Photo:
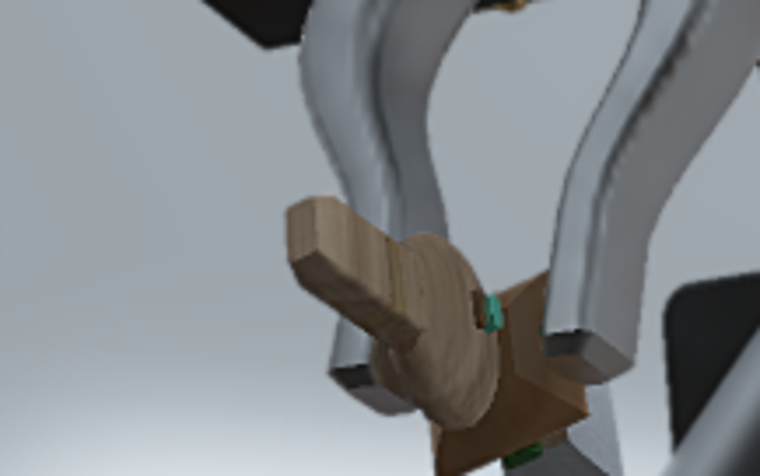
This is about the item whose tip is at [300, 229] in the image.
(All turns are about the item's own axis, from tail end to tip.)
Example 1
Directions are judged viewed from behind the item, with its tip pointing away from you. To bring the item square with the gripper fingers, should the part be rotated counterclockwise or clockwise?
Counterclockwise
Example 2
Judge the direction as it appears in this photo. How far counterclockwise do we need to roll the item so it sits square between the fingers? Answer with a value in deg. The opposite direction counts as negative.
-17
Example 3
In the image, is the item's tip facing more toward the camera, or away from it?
Toward
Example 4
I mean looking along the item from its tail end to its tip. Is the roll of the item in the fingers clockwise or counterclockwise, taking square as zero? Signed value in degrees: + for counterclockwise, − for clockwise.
-17
